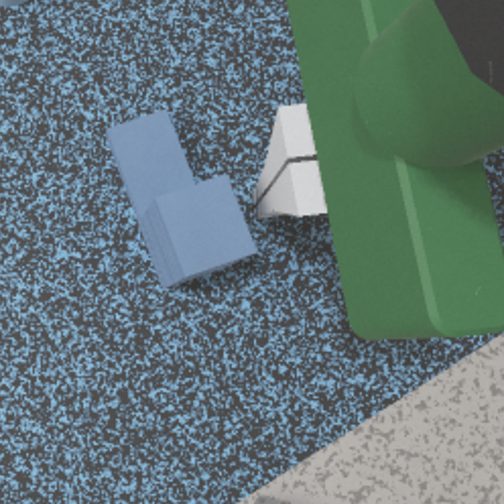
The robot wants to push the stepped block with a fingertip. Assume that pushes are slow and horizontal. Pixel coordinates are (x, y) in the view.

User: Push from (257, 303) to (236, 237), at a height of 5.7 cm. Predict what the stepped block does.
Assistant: It slides, and turns counterclockwise by about 10° (seen from above).
